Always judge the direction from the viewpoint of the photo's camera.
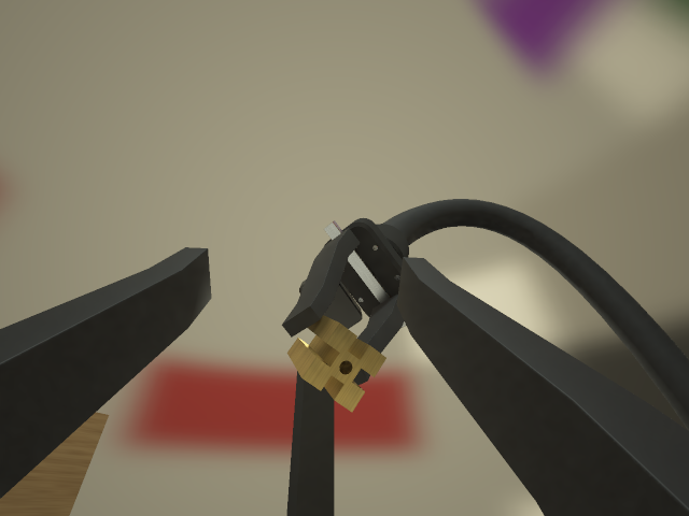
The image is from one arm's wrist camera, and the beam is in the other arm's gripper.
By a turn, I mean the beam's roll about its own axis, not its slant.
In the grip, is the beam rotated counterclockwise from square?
yes
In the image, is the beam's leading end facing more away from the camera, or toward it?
toward
